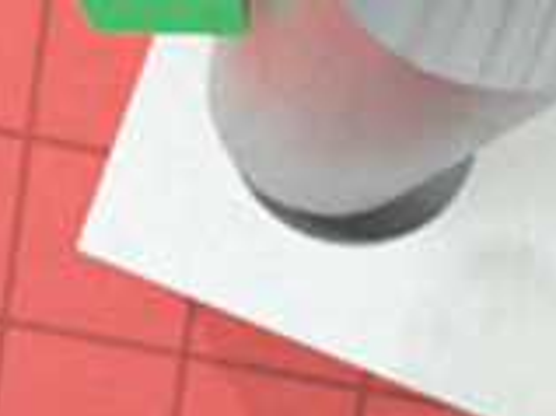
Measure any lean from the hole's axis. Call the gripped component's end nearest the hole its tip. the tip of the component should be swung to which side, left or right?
right
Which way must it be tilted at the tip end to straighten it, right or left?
right
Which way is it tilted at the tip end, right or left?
left
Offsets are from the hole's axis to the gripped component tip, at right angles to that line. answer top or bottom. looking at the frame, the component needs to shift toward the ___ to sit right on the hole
bottom
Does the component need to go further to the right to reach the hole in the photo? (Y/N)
Y
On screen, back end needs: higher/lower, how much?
Lower, 3°
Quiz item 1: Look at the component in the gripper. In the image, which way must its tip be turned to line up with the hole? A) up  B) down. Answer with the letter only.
A
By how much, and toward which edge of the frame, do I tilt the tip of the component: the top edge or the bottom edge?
3° toward the top edge
